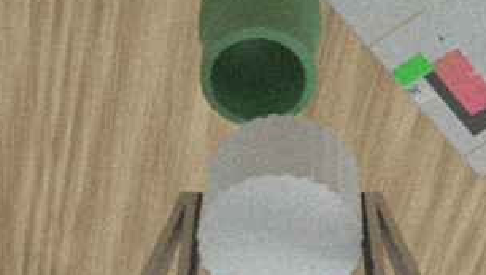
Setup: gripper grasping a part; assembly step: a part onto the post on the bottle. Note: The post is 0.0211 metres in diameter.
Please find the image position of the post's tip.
(257, 80)

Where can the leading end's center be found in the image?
(282, 180)

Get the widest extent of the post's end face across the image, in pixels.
113 px

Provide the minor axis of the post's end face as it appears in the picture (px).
96 px

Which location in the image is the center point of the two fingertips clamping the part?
(281, 201)

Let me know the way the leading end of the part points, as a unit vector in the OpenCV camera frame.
[0.03, -0.54, 0.84]

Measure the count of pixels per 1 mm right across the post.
5.6

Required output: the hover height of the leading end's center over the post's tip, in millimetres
15 mm

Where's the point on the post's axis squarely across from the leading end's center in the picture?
(256, 127)

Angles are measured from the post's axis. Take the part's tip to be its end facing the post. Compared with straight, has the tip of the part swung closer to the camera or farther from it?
farther

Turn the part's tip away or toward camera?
toward

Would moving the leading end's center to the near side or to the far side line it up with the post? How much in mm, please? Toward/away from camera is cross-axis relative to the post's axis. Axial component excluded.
Near side, 11 mm

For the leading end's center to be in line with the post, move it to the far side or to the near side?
Near side

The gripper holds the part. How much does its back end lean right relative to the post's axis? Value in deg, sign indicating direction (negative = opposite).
-2

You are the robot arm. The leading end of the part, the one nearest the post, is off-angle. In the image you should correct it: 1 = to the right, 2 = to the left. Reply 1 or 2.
2
